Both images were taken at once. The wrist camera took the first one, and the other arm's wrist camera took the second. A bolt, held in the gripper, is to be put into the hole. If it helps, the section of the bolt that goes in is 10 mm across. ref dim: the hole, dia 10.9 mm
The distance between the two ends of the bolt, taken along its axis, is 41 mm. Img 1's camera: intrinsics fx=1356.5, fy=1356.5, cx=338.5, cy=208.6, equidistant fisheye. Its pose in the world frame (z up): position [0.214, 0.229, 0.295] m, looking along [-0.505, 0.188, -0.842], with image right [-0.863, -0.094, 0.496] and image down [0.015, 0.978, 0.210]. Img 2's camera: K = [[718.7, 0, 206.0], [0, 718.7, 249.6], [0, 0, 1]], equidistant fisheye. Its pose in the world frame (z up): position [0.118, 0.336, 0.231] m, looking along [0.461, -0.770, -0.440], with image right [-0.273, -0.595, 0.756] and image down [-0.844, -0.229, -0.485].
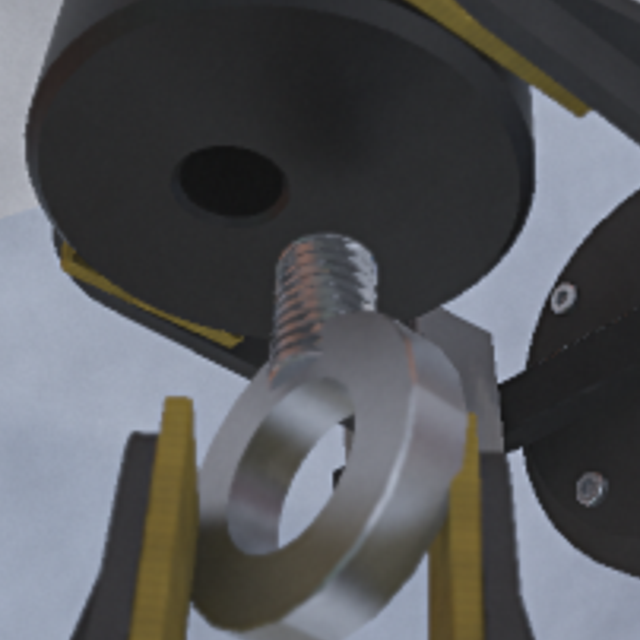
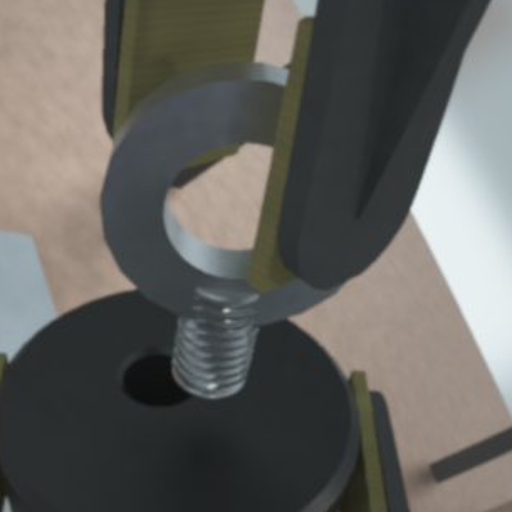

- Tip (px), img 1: (327, 266)
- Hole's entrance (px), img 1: (230, 188)
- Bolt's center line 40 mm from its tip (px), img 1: (306, 619)
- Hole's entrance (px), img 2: (159, 375)
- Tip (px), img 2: (208, 373)
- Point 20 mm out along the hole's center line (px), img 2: (162, 268)
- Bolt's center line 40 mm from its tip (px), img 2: (262, 82)
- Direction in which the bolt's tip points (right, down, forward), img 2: [-0.14, 0.83, 0.54]
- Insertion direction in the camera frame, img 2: [-0.06, 0.81, 0.59]
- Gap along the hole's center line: 9.4 mm
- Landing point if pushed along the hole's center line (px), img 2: (204, 420)
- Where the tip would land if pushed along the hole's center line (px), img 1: (332, 196)
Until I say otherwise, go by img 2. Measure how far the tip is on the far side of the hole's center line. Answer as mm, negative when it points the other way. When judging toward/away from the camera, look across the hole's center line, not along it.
-8.2
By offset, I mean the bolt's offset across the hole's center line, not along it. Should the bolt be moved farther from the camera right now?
Yes
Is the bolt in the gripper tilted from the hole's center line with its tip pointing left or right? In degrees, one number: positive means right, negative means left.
-4.3
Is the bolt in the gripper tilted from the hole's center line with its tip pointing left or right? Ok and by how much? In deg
Left, 4.3°
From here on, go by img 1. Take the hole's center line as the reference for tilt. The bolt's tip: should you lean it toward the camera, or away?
toward
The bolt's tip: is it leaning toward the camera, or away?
away
